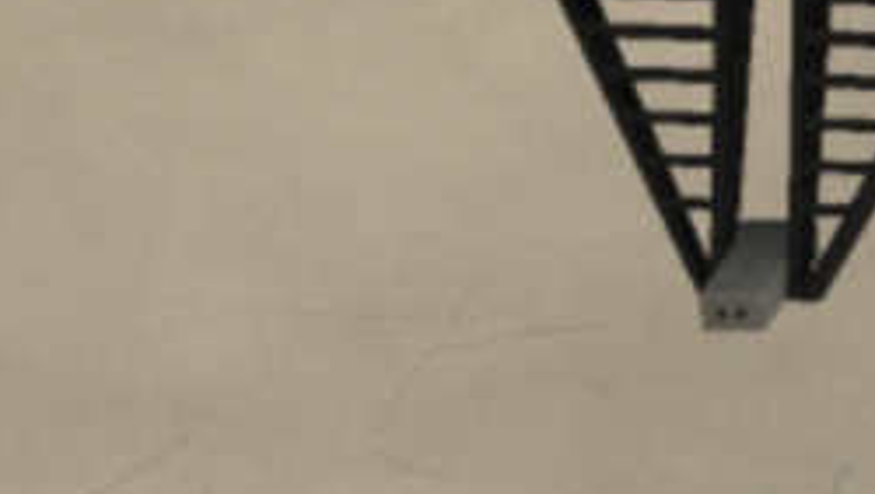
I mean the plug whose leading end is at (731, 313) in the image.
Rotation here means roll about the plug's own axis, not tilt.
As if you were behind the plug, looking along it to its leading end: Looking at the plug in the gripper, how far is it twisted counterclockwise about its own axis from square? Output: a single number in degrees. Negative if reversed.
-4
